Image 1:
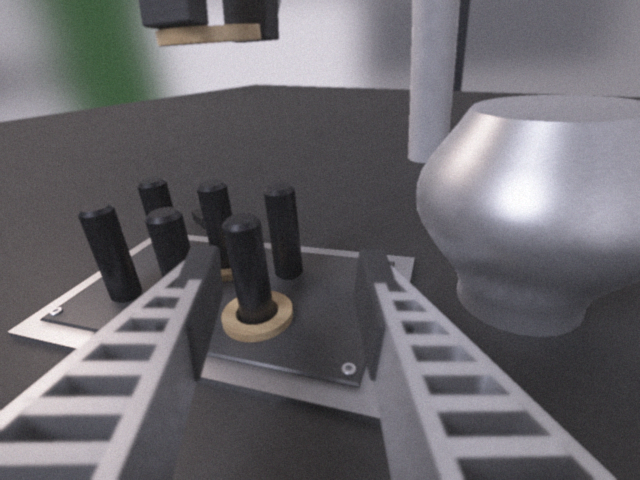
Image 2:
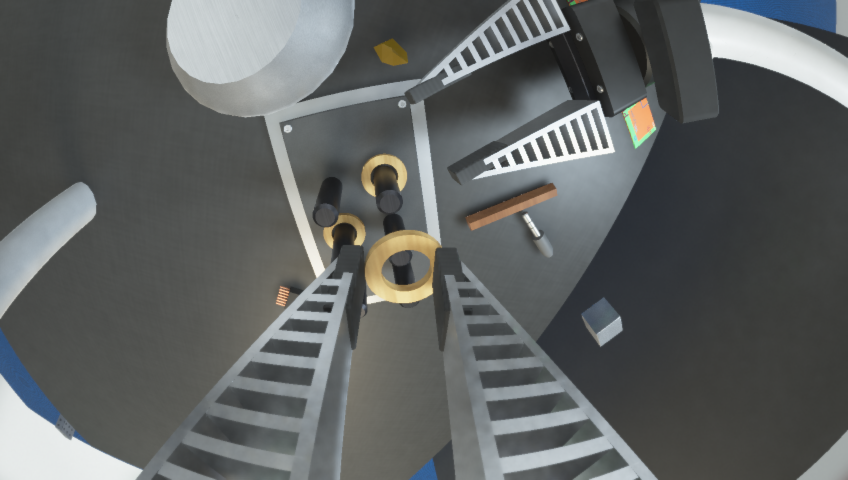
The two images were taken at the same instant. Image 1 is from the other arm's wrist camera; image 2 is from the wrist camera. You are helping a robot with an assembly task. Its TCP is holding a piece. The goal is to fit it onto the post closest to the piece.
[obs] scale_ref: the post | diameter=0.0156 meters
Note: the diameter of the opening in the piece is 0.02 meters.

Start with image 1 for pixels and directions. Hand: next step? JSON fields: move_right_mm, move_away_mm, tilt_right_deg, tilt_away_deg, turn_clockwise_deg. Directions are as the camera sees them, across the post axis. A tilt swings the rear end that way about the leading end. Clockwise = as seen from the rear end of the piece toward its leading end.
{"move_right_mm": -0.6, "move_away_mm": 1.3, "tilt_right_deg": 0, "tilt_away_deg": 0, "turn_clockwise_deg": 0}
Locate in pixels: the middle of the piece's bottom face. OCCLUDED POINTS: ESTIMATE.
(211, 42)
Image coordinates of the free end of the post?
(240, 218)
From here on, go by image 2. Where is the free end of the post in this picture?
(389, 203)
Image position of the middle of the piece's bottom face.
(405, 265)
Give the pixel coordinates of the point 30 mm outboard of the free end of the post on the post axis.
(395, 228)
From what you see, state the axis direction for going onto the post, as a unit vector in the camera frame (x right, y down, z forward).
[-0.18, -0.51, 0.84]
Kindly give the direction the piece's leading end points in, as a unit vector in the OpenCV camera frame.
[-0.19, -0.50, 0.84]
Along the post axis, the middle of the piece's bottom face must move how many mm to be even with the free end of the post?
63 mm
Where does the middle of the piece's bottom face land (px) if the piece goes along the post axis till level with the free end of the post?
(390, 201)
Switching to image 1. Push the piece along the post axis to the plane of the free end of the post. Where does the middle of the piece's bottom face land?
(242, 219)
